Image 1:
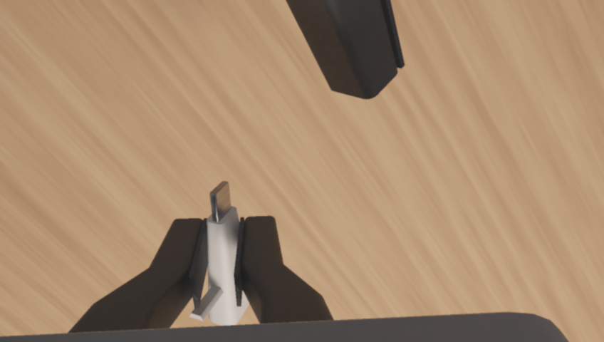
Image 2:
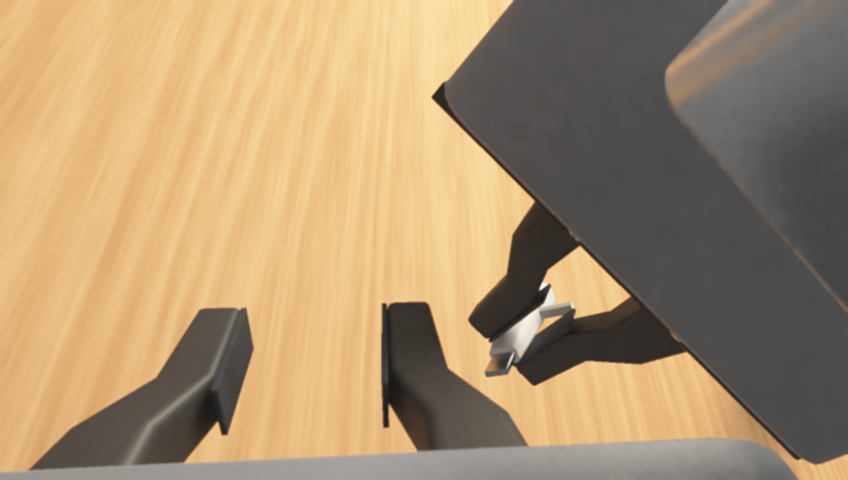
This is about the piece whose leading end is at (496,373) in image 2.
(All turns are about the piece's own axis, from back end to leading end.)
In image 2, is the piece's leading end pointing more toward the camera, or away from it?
Toward

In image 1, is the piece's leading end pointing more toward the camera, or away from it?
Toward

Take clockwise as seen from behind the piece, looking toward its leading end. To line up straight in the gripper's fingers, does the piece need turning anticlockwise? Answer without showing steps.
No

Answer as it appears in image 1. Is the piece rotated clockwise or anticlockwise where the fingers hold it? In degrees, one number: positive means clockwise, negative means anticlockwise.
24

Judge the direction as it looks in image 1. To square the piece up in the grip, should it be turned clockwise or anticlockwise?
Anticlockwise
